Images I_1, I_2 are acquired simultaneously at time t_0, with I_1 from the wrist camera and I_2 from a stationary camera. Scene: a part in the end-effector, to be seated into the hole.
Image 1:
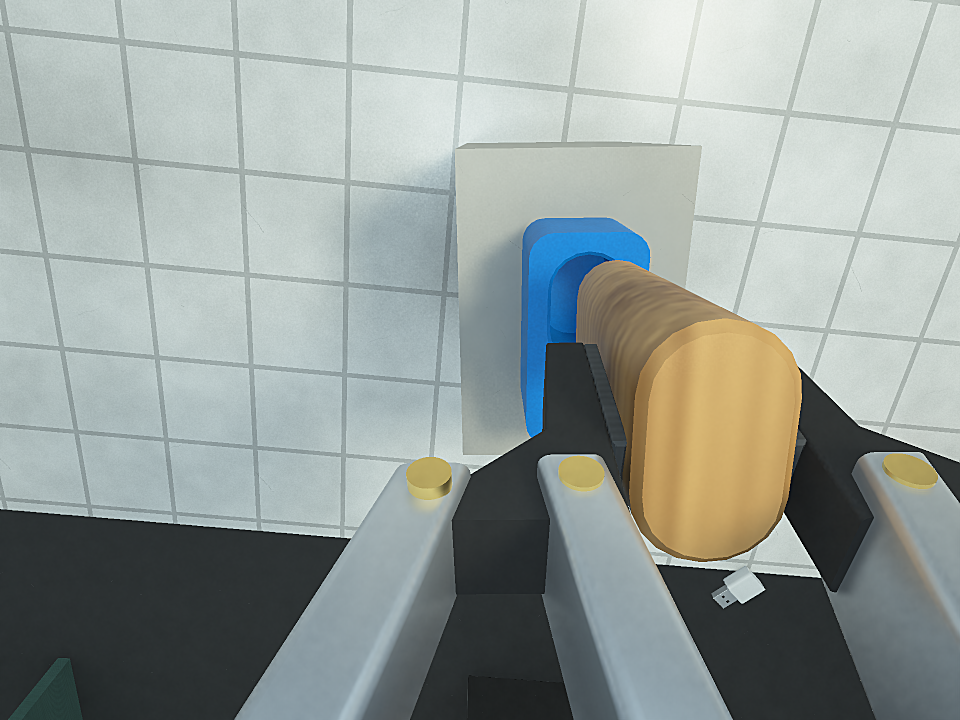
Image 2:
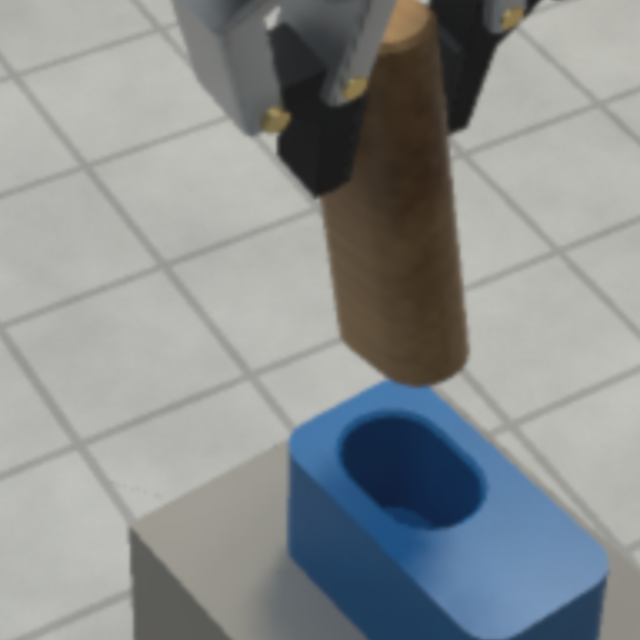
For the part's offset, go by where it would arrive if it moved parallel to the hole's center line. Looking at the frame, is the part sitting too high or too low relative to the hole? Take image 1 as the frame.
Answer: Too high
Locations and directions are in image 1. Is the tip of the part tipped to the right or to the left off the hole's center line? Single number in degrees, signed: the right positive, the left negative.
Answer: 4
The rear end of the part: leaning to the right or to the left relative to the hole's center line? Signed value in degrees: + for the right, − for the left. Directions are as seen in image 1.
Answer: -4
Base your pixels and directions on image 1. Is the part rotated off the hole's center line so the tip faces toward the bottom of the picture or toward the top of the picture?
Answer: Down
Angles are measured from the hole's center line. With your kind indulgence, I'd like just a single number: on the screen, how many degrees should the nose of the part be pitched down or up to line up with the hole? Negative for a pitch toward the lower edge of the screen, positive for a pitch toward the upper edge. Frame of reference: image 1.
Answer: +7°
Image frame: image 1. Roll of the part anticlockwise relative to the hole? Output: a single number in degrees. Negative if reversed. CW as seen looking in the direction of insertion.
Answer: 0
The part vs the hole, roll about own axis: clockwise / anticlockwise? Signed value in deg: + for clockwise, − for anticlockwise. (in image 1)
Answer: 0
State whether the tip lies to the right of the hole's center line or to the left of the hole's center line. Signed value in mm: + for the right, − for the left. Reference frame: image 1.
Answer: 1
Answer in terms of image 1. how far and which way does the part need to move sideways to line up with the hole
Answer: 1 mm left
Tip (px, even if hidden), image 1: (613, 321)
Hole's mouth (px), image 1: (586, 310)
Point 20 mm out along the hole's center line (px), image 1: (600, 334)
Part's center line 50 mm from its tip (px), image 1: (663, 385)
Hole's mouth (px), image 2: (411, 468)
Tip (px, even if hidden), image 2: (404, 345)
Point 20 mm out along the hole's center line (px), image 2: (415, 392)
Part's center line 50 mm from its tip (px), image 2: (377, 124)
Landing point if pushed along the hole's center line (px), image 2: (399, 447)
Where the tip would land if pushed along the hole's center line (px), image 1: (593, 291)
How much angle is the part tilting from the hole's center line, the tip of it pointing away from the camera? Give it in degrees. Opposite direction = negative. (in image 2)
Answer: -3
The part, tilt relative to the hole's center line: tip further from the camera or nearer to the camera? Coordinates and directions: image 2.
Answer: Nearer
